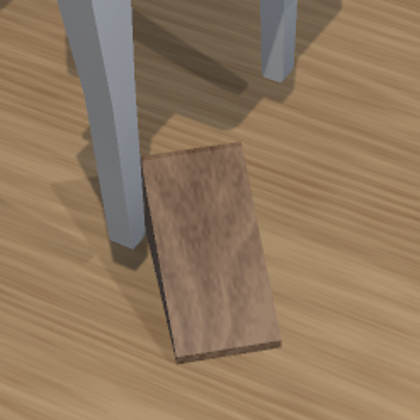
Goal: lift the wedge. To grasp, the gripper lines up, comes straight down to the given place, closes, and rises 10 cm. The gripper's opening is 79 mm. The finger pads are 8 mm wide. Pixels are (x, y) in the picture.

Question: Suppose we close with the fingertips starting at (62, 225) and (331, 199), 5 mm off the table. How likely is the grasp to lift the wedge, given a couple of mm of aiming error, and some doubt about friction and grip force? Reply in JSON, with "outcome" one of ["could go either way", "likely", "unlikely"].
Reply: {"outcome": "could go either way"}
